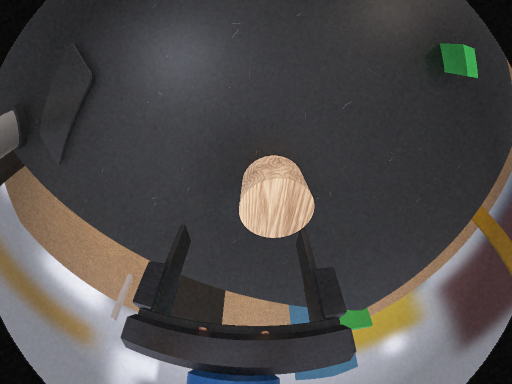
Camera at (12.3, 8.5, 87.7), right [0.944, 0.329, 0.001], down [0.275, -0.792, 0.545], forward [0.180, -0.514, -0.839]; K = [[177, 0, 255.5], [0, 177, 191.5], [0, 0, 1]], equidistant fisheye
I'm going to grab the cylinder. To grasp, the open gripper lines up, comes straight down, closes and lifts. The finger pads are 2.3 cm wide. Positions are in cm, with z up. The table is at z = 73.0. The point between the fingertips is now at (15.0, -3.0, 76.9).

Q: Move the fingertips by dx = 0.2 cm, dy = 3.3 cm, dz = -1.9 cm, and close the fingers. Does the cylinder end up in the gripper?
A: Yes.

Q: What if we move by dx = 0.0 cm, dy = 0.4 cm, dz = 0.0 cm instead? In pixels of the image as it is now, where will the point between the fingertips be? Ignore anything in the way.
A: (243, 233)

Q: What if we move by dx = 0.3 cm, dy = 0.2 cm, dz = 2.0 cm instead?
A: (244, 253)

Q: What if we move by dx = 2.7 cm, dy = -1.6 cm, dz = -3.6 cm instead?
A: (262, 227)

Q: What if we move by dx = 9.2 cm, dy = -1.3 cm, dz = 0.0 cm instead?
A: (319, 259)
